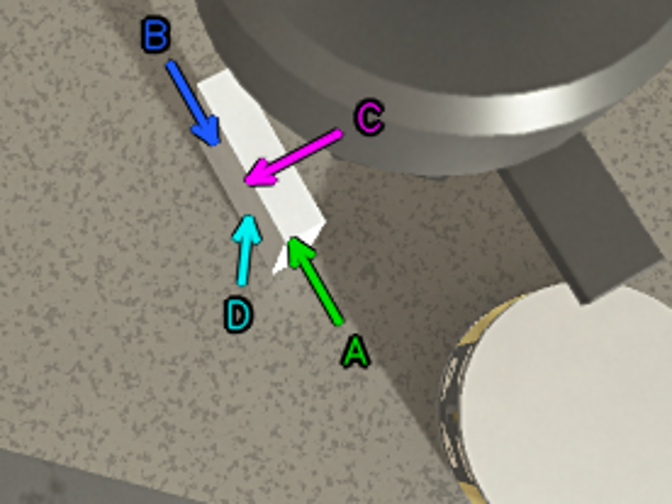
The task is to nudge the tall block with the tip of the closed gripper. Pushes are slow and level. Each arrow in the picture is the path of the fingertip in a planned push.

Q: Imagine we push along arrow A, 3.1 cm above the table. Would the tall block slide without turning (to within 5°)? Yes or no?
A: Yes
